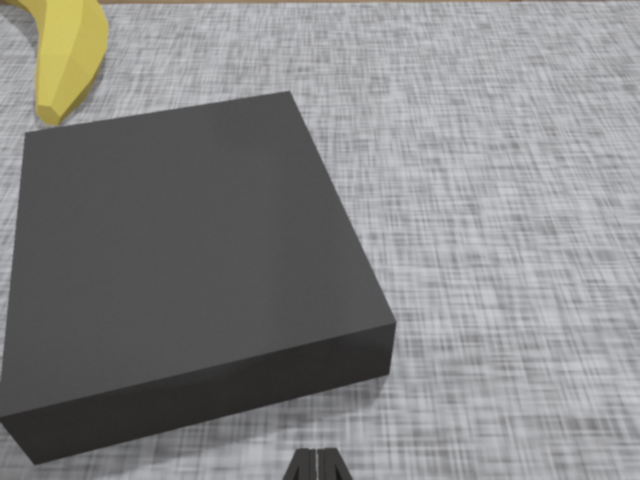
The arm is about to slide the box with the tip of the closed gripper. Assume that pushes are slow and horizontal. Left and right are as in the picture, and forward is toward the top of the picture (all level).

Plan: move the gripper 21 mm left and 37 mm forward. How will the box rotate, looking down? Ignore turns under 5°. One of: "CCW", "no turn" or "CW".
no turn

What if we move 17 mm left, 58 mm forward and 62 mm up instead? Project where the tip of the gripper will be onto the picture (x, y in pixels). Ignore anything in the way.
(243, 102)

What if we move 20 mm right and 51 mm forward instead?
(384, 293)

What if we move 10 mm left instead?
(275, 458)
